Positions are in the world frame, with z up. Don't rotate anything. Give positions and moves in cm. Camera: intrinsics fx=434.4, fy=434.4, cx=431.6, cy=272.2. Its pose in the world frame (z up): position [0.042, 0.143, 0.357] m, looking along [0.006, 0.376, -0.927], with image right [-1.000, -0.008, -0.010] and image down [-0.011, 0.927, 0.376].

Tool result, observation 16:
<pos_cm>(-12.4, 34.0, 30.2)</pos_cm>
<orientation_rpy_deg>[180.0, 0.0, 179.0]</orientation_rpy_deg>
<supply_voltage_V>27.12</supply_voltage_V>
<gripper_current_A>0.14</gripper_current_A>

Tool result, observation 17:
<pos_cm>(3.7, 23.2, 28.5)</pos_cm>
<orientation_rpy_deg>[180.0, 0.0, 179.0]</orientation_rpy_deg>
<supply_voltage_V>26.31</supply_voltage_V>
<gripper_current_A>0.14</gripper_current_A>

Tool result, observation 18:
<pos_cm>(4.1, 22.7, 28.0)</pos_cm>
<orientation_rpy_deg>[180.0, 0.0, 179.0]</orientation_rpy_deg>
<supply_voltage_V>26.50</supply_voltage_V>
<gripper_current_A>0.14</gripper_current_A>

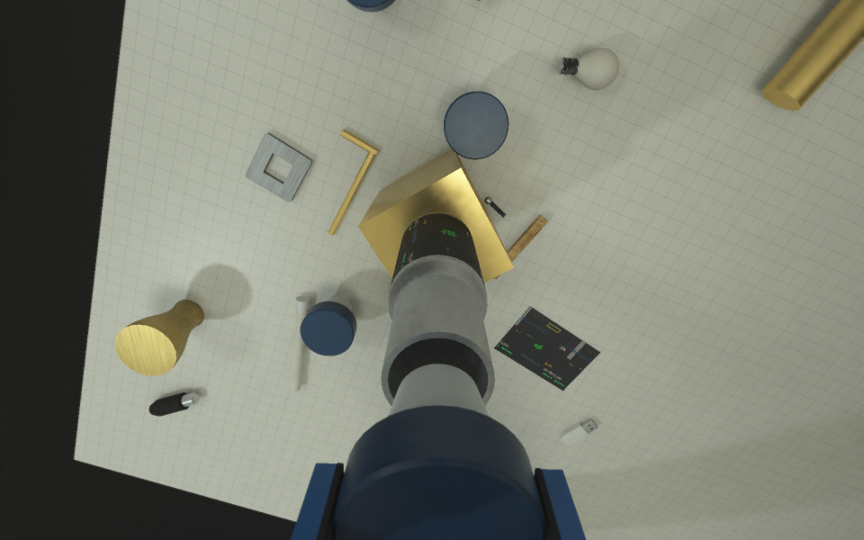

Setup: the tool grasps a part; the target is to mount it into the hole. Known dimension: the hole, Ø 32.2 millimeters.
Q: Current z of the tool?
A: 28.0 cm

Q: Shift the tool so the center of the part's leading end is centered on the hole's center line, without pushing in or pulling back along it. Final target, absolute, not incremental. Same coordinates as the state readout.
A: (4.1, 22.7, 28.0)

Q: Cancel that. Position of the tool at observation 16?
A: (-12.4, 34.0, 30.2)
